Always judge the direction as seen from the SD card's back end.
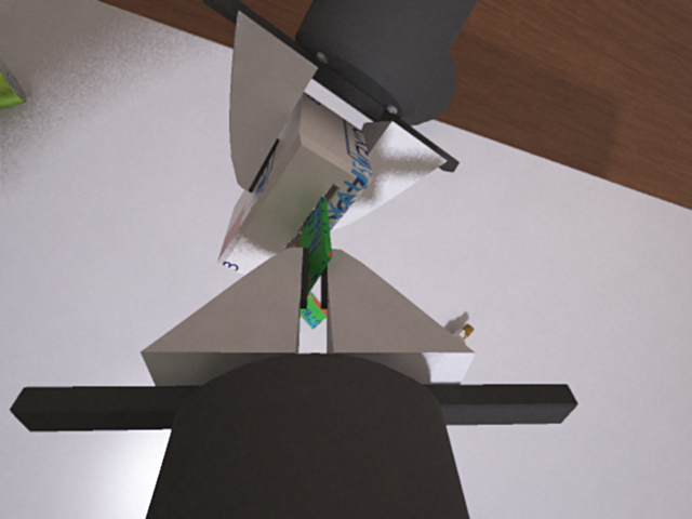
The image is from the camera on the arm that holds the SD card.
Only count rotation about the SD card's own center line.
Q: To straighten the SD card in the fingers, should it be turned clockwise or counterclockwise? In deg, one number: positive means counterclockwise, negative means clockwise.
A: 23
